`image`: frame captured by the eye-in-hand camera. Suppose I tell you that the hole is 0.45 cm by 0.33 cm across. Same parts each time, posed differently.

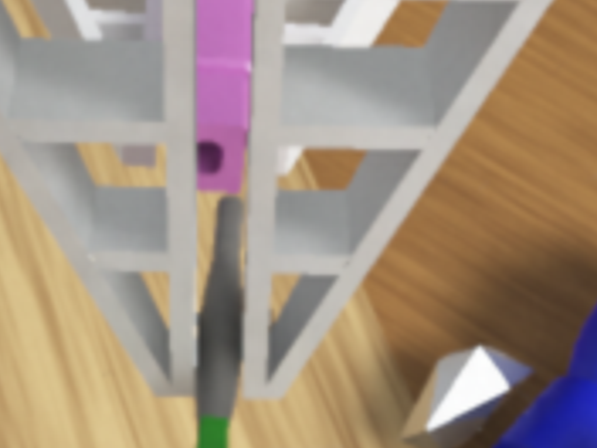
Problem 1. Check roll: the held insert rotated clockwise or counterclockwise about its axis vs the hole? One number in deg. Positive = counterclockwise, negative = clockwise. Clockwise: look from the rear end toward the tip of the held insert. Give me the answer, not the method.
-1
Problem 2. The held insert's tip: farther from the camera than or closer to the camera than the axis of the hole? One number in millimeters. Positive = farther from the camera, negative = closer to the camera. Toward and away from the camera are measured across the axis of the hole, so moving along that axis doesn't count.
+0.2
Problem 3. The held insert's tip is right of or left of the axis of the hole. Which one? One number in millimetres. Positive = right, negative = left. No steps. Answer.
+2.4
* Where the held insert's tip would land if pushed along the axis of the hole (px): (230, 160)

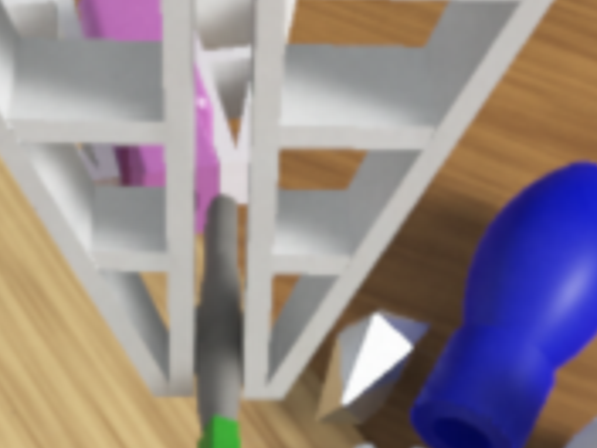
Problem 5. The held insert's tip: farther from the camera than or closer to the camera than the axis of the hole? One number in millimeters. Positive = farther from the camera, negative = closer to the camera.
-1.2
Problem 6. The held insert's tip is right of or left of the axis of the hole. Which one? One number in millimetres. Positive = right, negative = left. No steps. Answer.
+3.6
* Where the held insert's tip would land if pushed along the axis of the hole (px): (212, 183)

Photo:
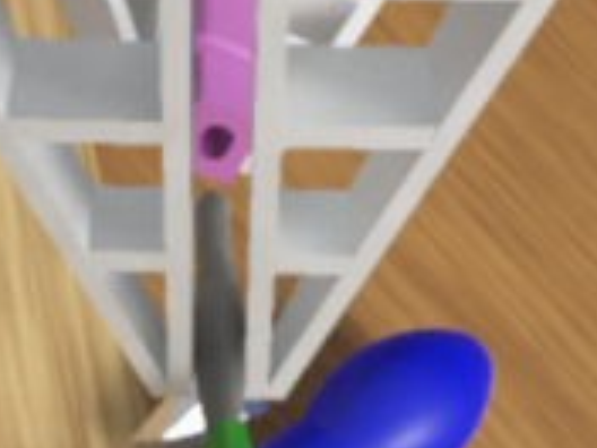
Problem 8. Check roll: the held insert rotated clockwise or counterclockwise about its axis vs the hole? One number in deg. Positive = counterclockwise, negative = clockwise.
-3
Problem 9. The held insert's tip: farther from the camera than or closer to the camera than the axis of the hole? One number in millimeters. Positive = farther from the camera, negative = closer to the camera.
+1.0
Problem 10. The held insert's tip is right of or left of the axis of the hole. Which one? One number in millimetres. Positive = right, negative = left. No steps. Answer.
-0.4
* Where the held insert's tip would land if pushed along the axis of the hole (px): (211, 150)

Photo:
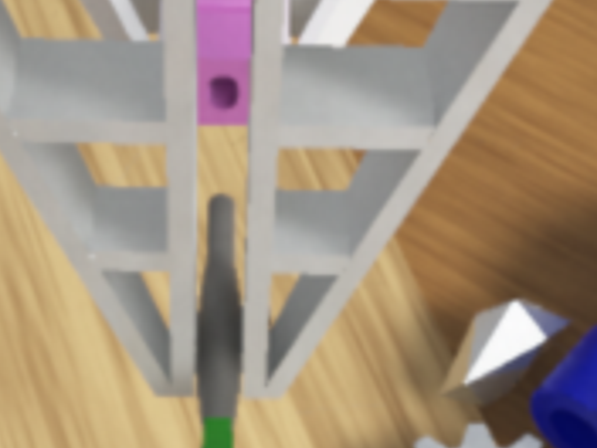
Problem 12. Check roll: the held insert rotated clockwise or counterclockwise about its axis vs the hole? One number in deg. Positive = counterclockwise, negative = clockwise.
0
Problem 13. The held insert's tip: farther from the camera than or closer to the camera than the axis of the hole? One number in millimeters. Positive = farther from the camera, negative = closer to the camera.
0.0
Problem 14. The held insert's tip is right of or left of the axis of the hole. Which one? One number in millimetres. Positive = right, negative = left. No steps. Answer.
0.0
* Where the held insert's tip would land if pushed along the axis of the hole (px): (223, 93)

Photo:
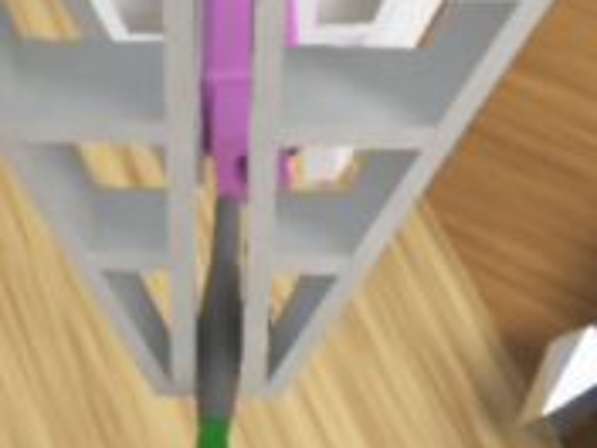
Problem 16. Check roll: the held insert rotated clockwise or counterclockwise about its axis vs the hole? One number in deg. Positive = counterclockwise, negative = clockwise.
-5
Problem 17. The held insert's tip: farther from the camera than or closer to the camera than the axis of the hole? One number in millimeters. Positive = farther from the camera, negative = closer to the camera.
+0.2
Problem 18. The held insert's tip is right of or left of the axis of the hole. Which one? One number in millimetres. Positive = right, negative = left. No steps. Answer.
-2.3
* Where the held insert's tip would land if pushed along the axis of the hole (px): (228, 172)
